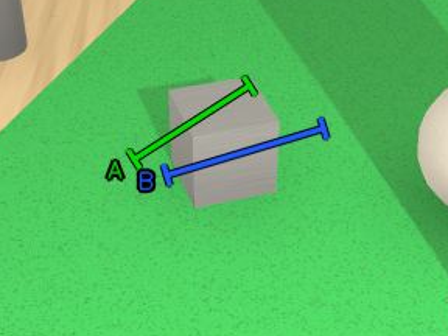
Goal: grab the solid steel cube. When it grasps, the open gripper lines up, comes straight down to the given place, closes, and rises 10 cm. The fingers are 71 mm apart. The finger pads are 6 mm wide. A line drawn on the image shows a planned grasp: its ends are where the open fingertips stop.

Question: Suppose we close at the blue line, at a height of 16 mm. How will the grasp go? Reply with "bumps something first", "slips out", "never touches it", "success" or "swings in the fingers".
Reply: success
